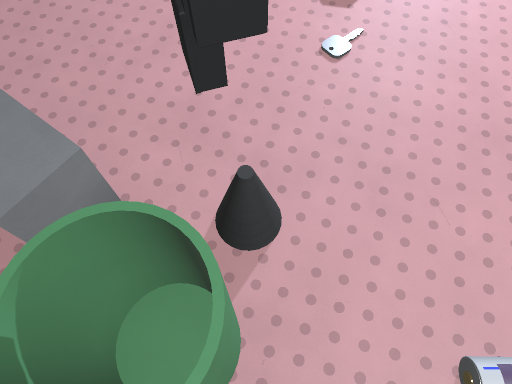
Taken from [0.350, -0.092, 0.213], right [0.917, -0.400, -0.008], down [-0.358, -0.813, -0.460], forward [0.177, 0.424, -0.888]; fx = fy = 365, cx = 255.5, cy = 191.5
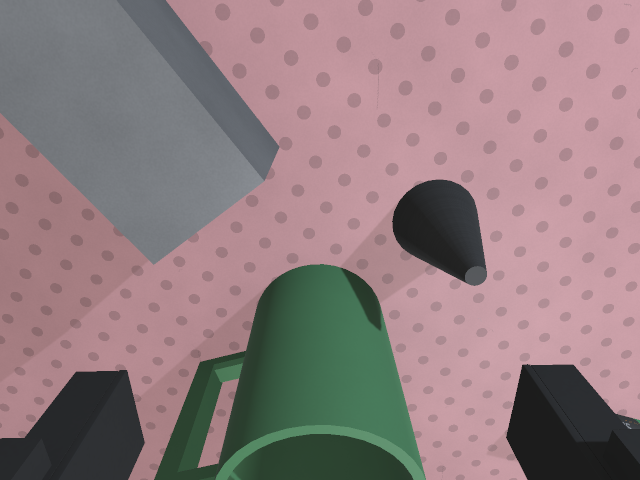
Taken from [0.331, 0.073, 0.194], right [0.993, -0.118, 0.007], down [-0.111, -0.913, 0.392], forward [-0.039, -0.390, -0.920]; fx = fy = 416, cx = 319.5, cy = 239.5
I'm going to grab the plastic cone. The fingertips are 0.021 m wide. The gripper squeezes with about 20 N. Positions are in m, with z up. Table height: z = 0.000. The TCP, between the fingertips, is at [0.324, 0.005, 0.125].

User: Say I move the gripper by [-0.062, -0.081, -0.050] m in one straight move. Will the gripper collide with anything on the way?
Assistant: Yes
